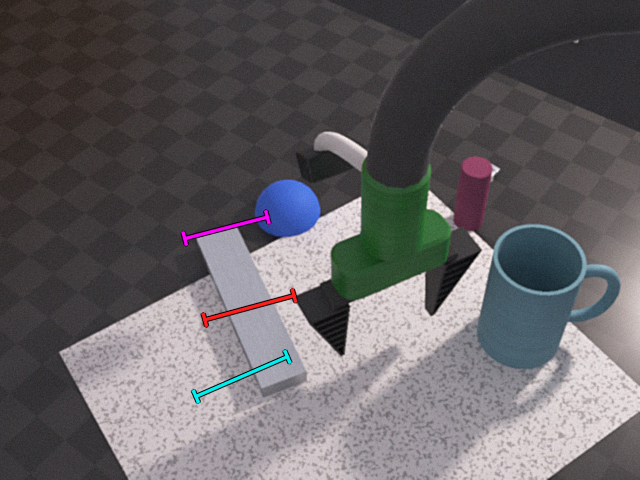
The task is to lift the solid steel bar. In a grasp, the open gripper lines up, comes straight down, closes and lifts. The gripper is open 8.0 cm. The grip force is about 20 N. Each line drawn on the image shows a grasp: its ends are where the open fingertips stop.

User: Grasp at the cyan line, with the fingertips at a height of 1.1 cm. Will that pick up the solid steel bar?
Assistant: No
